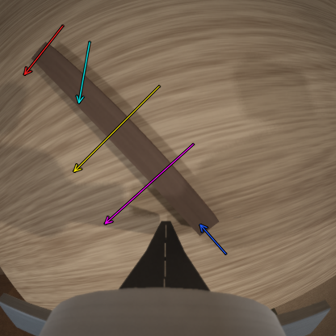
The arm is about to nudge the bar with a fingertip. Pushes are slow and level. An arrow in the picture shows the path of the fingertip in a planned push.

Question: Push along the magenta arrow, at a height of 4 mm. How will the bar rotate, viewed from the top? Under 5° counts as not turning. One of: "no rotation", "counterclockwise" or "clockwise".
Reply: clockwise
